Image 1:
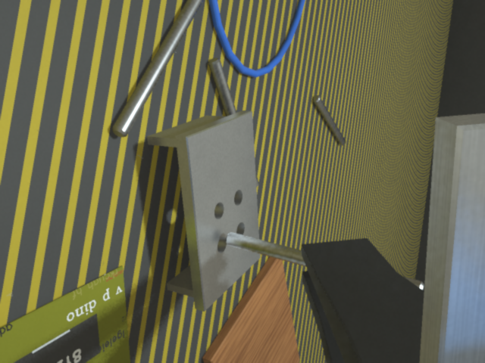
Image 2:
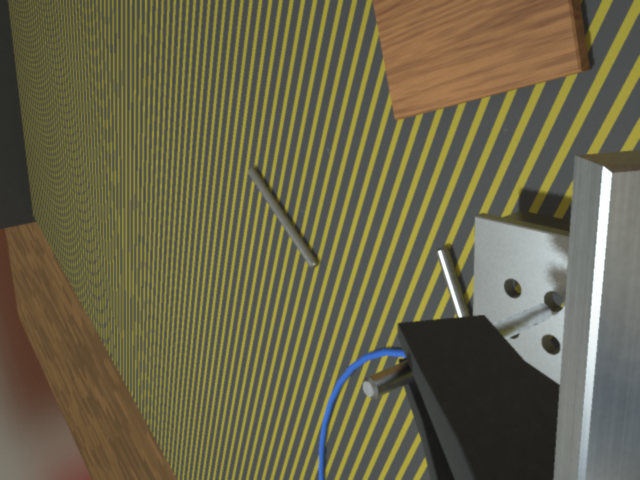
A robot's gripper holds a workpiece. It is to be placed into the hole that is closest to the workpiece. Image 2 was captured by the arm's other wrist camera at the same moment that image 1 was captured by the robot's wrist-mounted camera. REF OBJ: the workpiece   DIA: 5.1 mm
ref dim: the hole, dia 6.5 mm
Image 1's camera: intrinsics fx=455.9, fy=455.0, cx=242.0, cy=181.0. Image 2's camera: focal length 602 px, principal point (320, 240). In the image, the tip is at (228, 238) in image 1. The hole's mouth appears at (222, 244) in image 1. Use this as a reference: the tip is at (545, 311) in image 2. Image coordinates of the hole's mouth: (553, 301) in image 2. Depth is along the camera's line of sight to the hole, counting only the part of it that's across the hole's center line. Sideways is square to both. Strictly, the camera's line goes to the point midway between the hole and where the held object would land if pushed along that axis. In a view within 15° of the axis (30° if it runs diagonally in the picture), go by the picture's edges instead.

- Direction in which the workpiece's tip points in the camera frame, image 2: [0.79, -0.18, 0.58]
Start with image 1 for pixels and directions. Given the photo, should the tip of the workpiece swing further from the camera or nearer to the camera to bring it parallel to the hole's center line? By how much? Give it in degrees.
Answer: Further, 1 degree
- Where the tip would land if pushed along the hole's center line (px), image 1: (223, 237)
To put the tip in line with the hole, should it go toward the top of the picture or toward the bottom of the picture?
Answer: Down
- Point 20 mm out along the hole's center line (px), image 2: (511, 323)
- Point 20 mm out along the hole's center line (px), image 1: (269, 255)
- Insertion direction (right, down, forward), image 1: [-0.87, -0.11, 0.49]
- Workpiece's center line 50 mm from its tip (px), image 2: (427, 363)
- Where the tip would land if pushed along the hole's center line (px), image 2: (549, 308)
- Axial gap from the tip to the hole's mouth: 2 mm
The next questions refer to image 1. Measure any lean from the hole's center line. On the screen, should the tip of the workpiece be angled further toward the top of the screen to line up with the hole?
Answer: No
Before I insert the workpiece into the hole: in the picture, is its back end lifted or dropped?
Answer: Dropped
